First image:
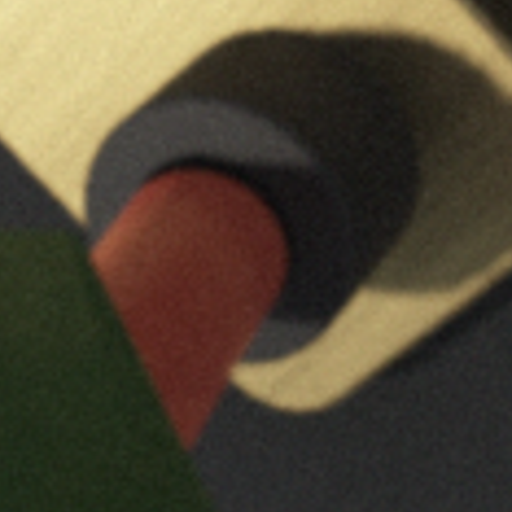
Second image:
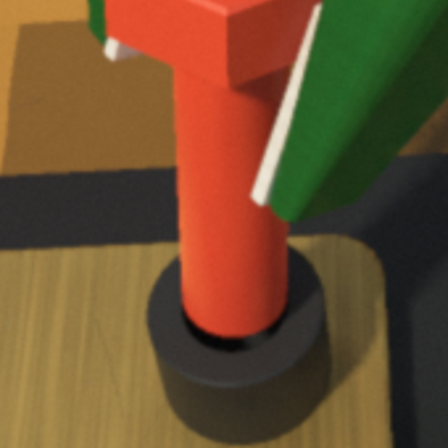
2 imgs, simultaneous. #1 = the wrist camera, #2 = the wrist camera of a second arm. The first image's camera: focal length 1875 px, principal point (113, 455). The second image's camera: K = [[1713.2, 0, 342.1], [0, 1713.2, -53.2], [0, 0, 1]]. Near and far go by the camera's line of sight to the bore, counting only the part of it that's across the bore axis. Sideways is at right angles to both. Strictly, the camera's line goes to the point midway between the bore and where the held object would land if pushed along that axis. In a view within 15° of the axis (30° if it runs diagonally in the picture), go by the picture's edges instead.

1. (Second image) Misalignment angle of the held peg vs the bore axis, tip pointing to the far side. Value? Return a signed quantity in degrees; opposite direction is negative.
-4
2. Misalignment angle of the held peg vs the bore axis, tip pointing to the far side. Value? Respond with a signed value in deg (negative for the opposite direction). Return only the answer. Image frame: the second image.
-4
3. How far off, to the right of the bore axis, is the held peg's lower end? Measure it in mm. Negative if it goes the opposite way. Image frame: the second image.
0.0
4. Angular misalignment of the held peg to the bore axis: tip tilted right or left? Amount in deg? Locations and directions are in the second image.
6° left
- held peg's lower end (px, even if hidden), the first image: (208, 241)
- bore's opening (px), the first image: (212, 237)
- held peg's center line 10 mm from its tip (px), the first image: (169, 300)
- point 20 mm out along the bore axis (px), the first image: (98, 355)
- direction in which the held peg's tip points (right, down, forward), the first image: [0.33, -0.53, 0.78]
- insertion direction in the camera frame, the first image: [0.45, -0.51, 0.74]
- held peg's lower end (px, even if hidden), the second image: (234, 301)
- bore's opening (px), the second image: (235, 305)
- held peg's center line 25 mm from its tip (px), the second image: (233, 174)
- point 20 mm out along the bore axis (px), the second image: (218, 216)
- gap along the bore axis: 0.8 mm
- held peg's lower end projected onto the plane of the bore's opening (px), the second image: (235, 305)
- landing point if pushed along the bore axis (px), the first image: (212, 237)
